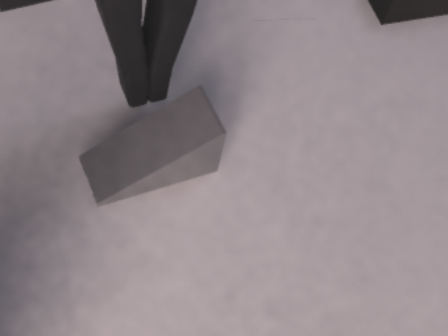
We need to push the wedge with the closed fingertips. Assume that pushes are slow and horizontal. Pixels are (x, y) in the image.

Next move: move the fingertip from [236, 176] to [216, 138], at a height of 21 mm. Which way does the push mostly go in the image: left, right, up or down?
up

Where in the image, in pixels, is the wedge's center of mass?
[165, 147]

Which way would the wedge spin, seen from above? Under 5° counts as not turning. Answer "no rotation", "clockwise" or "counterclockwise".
counterclockwise
